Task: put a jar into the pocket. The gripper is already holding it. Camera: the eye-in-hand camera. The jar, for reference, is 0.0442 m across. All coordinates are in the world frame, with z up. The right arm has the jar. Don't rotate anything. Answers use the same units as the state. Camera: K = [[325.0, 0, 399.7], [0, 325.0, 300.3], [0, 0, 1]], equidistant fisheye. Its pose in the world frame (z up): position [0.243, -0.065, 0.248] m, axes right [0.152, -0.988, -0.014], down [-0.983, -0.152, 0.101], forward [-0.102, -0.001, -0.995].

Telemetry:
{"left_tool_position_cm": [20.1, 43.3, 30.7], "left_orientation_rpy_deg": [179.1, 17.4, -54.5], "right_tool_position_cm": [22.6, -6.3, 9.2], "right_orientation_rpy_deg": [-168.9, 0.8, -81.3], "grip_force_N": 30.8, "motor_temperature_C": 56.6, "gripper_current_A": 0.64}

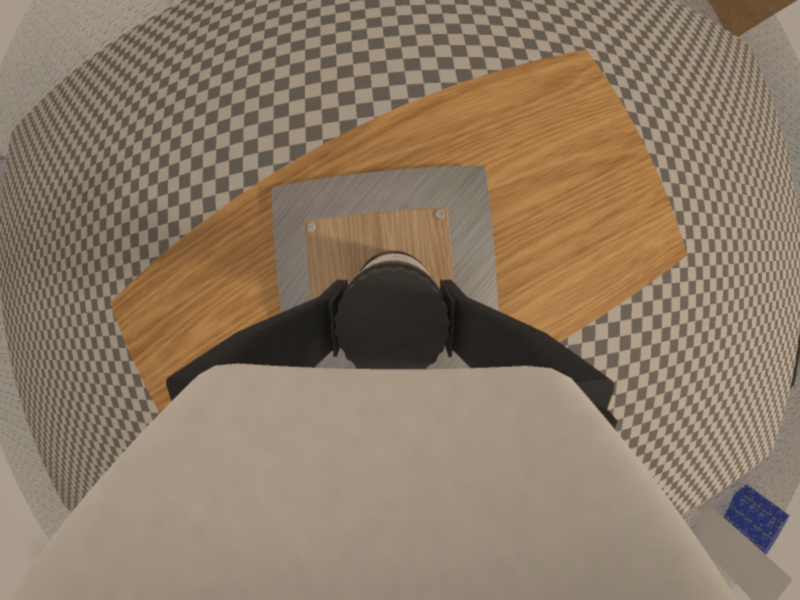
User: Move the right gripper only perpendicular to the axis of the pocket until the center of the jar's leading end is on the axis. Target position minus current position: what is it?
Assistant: [0.0, 0.1, 0.0]

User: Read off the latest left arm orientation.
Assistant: [179.1, 17.4, -54.5]

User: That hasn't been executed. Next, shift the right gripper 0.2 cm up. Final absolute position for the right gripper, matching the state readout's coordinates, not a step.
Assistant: [22.6, -6.3, 9.4]
